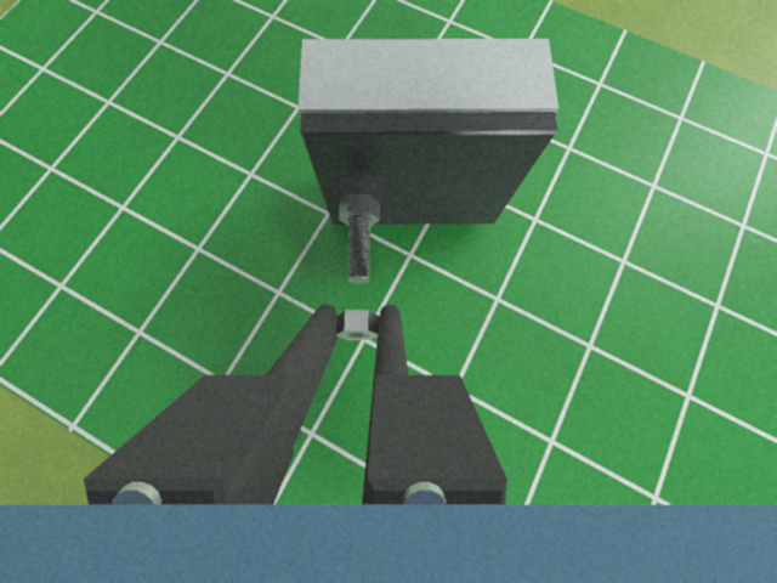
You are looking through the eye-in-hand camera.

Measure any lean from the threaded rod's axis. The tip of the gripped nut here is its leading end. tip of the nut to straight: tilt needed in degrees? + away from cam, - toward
-7.5°
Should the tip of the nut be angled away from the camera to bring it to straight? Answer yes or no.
no
